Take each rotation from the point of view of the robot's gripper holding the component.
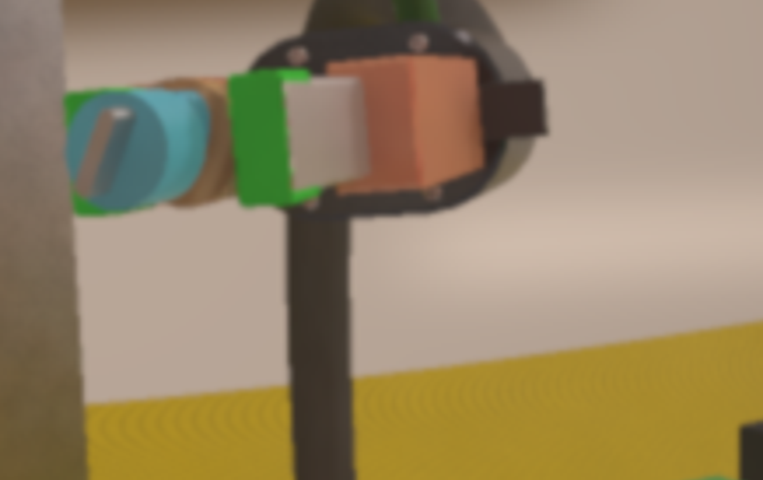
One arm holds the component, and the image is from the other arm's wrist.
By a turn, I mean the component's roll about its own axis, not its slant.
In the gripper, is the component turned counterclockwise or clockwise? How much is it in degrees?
counterclockwise, 28°
